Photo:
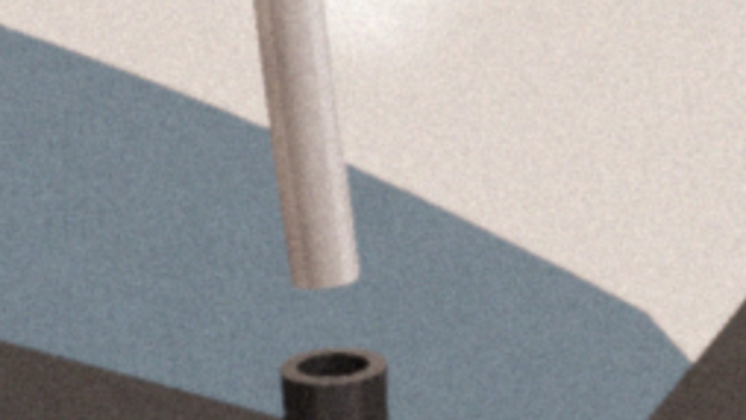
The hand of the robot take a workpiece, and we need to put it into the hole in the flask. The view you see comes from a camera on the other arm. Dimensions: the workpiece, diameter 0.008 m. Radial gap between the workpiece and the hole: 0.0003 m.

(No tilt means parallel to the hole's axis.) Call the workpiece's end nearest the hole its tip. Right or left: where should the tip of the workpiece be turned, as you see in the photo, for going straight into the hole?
left
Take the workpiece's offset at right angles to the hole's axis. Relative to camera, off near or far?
Far
